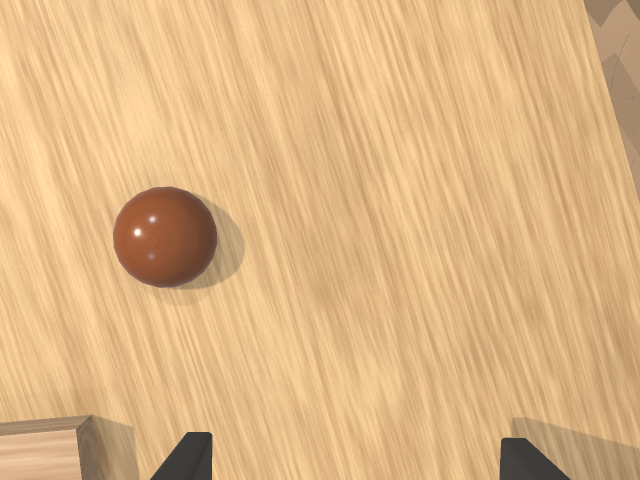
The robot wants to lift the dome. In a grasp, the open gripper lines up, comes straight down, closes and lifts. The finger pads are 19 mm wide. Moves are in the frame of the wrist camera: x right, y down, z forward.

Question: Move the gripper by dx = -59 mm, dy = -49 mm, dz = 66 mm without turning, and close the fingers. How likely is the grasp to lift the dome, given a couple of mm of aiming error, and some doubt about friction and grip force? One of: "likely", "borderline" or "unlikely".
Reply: borderline
